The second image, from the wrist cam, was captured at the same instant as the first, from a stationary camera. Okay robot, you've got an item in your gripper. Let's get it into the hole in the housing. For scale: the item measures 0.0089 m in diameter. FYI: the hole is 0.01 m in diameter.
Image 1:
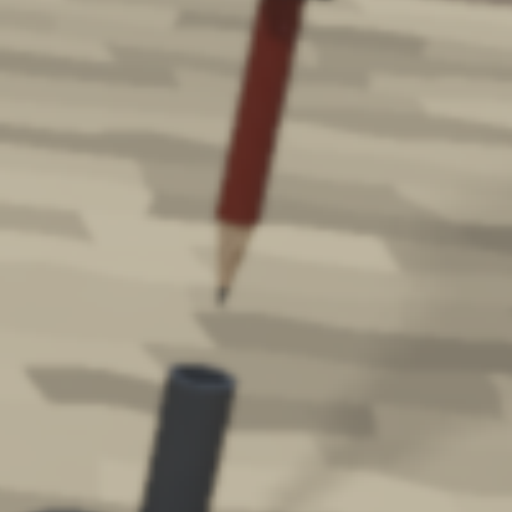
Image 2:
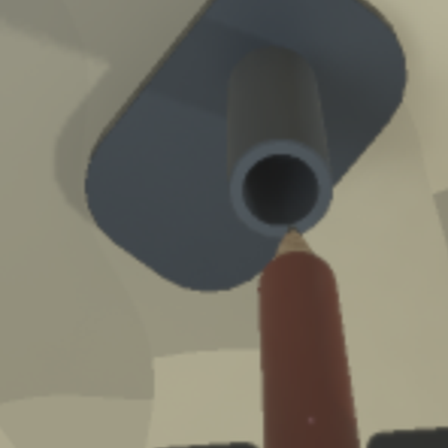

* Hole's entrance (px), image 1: x=202, y=374
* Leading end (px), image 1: x=219, y=307
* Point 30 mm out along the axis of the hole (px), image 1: x=232, y=230
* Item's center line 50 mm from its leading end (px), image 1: x=270, y=58
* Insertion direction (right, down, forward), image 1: [-0.11, 0.91, 0.39]
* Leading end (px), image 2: x=292, y=228
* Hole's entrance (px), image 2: x=280, y=190
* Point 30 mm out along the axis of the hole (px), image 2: x=287, y=282
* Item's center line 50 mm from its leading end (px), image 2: x=310, y=424
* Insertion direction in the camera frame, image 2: [-0.03, -0.29, 0.96]
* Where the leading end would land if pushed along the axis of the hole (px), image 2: x=288, y=186
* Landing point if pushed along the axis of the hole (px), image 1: x=205, y=377
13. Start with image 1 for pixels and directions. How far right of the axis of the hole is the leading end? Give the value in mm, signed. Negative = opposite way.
0.5
